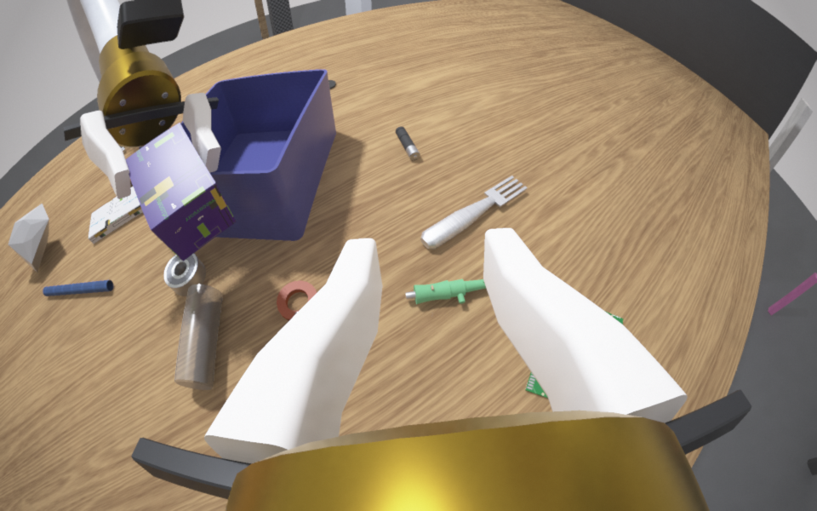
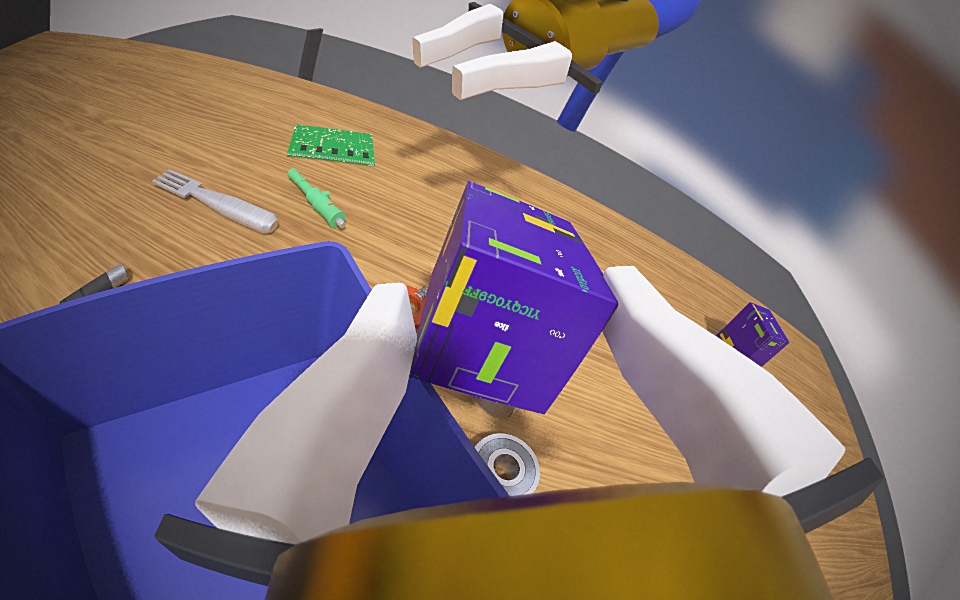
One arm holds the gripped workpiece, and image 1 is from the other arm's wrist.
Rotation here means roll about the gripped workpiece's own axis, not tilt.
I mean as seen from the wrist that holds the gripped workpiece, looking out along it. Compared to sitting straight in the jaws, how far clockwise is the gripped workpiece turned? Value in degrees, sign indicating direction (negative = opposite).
26.6
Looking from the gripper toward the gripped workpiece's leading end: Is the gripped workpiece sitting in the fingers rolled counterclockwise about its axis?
no
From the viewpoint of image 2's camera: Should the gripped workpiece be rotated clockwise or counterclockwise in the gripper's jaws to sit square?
counterclockwise
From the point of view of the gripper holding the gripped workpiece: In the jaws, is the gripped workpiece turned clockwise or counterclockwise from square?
clockwise
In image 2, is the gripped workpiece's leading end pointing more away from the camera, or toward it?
away
